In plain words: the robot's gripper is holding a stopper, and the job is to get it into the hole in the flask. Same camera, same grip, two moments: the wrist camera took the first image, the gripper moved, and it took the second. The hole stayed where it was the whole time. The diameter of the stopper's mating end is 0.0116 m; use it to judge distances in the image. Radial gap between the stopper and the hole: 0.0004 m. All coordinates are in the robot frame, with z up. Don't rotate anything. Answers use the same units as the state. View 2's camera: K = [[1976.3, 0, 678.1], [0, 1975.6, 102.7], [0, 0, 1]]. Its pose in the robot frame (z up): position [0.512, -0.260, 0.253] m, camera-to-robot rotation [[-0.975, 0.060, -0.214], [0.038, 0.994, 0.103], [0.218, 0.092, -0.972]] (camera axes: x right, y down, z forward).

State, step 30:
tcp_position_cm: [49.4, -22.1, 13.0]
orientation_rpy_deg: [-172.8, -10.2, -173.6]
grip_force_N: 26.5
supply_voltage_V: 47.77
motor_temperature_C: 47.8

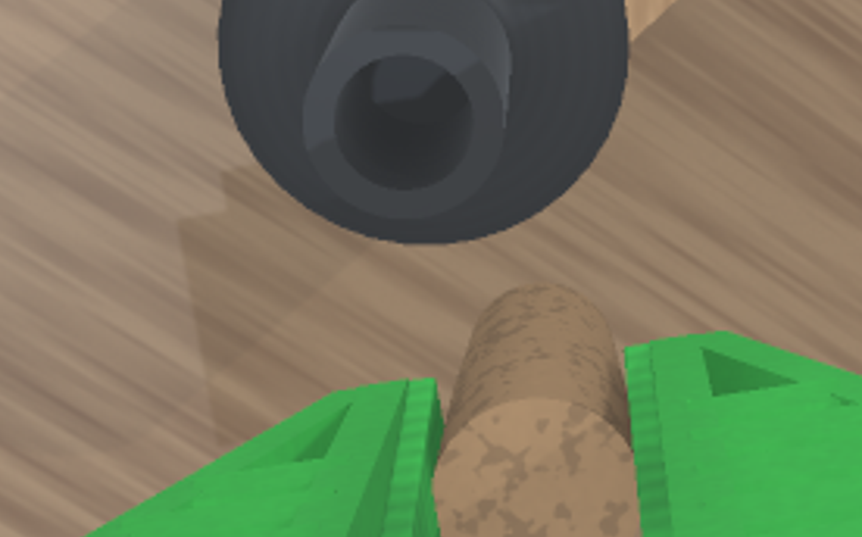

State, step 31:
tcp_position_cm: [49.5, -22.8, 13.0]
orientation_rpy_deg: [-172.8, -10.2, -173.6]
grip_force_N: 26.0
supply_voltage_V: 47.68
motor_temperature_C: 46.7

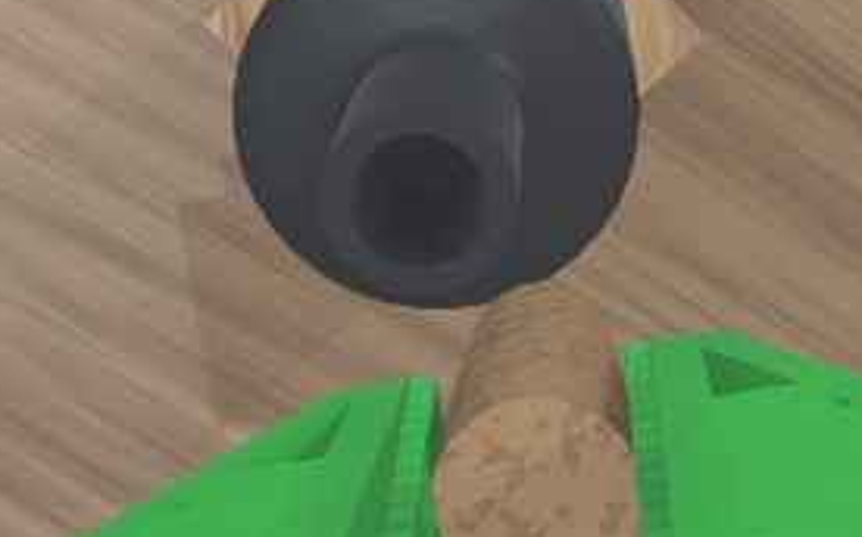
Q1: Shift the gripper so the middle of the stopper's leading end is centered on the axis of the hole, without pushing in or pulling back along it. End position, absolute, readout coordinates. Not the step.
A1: [50.6, -22.7, 12.8]
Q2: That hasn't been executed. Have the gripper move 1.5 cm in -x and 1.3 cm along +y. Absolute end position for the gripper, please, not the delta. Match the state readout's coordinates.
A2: [48.0, -21.5, 13.0]
